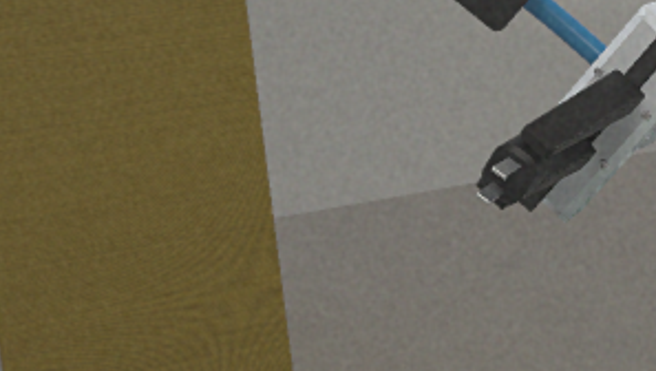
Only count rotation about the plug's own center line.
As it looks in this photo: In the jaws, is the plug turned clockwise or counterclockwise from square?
counterclockwise
